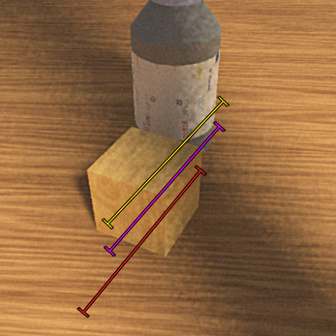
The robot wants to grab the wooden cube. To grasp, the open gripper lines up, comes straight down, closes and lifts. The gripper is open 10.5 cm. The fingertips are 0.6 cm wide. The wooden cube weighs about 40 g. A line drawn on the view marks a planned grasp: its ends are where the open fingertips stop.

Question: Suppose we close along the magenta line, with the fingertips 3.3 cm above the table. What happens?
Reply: It's held firmly, and lifts cleanly.
